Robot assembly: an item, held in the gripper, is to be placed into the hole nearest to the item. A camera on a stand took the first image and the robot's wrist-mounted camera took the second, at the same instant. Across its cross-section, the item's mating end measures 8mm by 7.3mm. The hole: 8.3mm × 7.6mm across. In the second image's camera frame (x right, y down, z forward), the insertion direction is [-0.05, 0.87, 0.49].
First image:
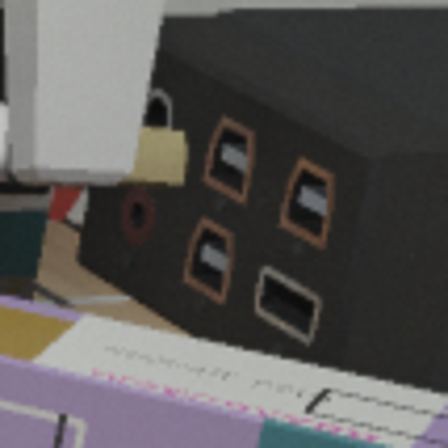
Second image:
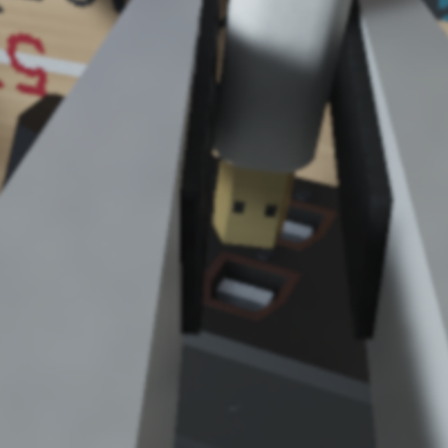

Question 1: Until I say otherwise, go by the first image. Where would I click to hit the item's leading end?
(173, 160)

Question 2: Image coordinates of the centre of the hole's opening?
(230, 158)

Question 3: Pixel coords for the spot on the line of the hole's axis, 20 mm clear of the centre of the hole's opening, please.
(103, 162)

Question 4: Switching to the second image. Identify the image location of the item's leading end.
(248, 224)

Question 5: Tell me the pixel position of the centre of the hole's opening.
(245, 286)

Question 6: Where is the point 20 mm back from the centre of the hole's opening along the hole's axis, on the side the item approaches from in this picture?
(252, 143)

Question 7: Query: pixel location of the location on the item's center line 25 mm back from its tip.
(282, 41)

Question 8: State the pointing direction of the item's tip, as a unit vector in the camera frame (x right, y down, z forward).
[-0.15, 0.80, 0.58]

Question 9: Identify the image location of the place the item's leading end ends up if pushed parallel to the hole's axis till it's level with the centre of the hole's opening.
(245, 286)

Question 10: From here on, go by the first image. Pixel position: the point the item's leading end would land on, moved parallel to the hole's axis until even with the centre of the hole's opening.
(230, 158)

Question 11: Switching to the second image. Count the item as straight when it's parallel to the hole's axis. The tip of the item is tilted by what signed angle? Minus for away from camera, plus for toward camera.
-7°

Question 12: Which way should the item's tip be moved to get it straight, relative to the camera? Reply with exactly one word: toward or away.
toward

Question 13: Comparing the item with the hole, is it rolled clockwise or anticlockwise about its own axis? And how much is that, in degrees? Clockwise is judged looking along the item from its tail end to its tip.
anticlockwise, 22 degrees

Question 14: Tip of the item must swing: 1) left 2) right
2

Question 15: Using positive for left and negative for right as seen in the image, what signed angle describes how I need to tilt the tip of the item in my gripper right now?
-6°

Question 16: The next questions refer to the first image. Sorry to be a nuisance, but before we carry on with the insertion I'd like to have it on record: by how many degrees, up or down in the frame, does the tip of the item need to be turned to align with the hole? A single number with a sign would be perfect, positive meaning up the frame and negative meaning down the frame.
+7°

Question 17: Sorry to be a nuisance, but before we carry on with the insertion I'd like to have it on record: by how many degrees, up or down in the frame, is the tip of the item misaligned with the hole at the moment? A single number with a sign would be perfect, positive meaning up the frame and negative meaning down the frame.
-7°
